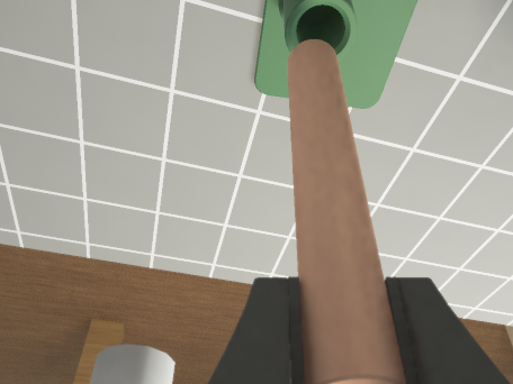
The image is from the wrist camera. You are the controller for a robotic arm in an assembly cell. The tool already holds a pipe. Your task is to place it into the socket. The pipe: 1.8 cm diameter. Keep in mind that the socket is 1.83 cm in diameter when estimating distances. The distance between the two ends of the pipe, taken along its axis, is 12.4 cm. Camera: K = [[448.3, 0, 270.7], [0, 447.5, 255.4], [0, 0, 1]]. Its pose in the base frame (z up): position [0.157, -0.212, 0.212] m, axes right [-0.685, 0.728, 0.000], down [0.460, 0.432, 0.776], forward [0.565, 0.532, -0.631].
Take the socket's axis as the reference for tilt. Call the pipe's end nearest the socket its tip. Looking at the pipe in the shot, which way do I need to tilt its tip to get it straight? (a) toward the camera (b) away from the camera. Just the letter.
a
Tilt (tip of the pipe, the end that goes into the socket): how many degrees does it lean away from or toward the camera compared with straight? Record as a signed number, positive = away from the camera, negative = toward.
2°
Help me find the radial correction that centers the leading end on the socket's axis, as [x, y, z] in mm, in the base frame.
[-5.9, -0.6, 0.0]
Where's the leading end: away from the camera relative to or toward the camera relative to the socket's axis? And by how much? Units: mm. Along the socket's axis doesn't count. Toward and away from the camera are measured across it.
4 mm away
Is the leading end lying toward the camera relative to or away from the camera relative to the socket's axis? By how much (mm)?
4 mm away
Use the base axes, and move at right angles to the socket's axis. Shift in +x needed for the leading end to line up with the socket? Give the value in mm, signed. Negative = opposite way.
-6
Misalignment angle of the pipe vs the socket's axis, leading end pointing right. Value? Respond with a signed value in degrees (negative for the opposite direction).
0
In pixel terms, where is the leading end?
(312,64)
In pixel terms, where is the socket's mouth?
(320,32)
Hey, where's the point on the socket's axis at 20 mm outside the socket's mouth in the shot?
(324,59)
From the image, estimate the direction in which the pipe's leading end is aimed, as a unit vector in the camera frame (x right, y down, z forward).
[0.00, -0.76, 0.66]
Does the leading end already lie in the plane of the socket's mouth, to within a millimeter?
No
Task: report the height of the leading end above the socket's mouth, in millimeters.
14
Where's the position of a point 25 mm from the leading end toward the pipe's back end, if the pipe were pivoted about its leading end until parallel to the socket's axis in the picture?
(316,103)
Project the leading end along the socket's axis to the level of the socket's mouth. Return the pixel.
(310,45)
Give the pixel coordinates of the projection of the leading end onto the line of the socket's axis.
(323,51)
